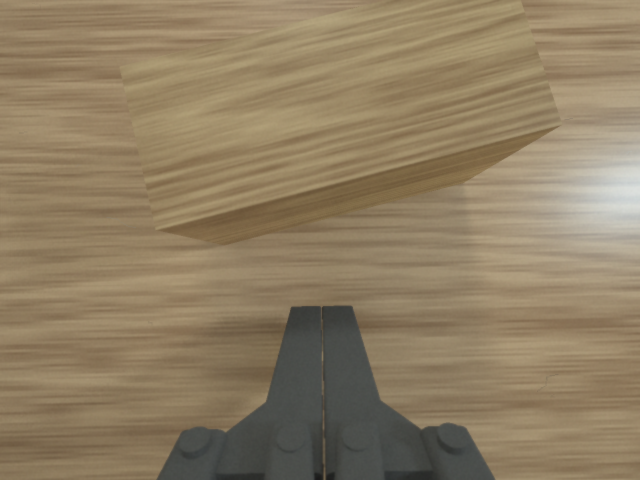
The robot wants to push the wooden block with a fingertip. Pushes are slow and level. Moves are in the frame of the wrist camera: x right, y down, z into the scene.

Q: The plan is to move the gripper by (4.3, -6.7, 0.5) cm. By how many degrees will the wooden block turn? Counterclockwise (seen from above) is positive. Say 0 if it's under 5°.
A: 28

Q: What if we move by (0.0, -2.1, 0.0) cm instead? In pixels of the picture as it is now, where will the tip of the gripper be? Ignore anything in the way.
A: (322, 265)

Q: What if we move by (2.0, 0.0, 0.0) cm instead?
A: (388, 334)
